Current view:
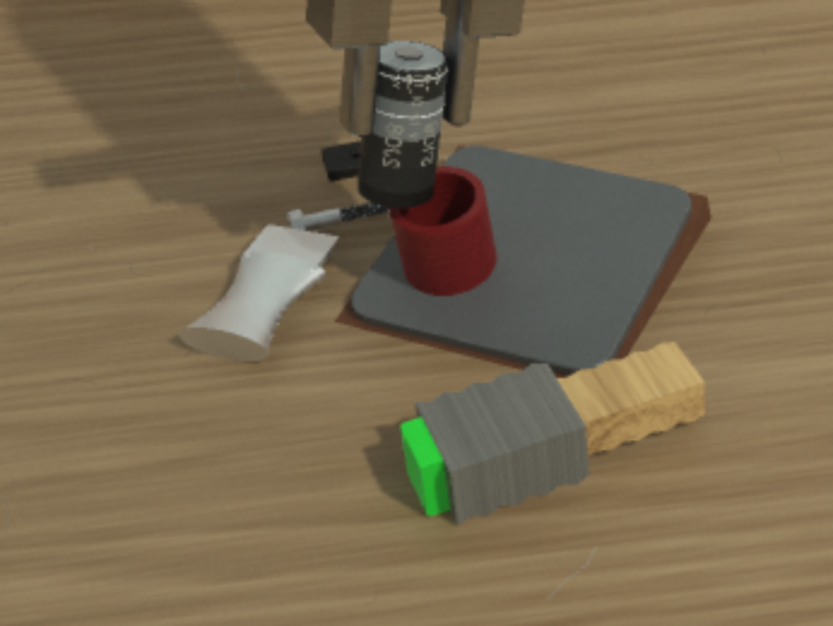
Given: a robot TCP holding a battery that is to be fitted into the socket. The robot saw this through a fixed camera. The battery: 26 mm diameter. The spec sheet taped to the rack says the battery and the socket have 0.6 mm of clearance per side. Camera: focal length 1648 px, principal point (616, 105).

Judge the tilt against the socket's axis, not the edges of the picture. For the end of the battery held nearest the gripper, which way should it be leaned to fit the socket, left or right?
left
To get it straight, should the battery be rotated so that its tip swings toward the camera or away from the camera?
Away from the camera
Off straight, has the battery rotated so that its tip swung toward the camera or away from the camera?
Toward the camera
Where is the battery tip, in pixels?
(395, 190)
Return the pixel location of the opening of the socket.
(436, 198)
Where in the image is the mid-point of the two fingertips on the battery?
(405, 123)
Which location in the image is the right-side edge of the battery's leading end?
(433, 191)
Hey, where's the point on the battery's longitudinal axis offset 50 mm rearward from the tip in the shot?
(408, 55)
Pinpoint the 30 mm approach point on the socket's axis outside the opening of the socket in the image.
(422, 132)
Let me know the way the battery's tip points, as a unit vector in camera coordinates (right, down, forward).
[-0.14, 0.90, 0.40]
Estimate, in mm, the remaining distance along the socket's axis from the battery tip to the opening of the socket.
8 mm
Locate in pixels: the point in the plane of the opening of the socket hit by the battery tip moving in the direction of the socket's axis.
(399, 207)
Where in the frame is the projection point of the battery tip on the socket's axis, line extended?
(433, 182)
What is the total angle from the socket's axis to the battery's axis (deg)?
20°
